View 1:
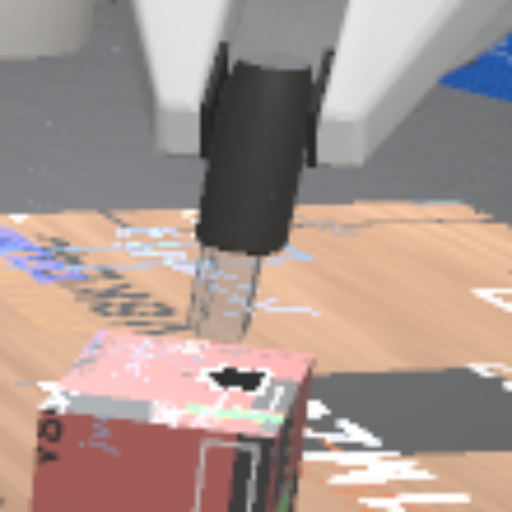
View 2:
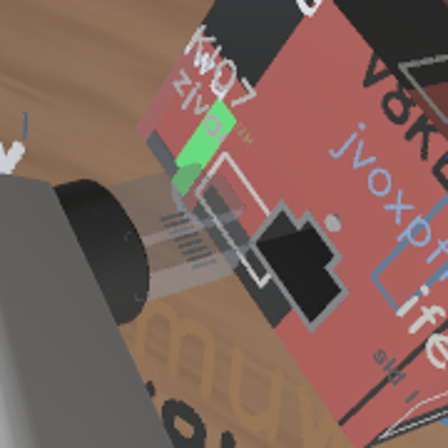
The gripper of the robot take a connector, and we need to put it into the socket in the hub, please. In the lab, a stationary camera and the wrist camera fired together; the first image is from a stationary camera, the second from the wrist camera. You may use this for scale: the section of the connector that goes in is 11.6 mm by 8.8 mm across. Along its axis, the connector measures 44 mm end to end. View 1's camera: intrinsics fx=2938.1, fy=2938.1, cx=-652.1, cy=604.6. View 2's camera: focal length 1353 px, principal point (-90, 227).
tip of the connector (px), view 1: (222, 333)
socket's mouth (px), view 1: (241, 379)
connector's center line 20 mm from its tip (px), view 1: (246, 210)
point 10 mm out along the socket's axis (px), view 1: (248, 319)
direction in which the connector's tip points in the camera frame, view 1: [-0.06, 0.92, 0.39]
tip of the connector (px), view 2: (215, 218)
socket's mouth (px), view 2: (296, 266)
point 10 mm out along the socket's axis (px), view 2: (232, 284)
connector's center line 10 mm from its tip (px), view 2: (144, 239)
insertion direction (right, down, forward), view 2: [0.86, -0.20, 0.48]
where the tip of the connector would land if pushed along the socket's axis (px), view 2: (274, 203)
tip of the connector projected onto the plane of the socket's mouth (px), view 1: (216, 389)
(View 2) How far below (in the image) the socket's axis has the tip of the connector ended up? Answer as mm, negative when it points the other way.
-7.7
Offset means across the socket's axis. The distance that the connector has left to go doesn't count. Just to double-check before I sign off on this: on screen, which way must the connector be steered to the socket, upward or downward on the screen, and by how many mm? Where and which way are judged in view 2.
Downward, 7.7 mm
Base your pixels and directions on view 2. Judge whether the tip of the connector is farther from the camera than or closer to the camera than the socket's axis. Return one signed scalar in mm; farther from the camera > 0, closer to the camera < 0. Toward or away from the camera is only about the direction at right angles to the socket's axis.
0.6
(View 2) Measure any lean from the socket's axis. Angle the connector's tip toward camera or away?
away
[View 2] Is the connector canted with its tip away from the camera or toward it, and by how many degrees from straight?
Tip toward the camera, 3.9°
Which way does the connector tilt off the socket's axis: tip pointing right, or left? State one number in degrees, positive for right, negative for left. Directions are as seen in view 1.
-3.9
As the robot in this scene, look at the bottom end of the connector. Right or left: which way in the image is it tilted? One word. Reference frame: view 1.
left
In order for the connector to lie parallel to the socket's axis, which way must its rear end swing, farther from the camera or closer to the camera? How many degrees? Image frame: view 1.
1.1° farther
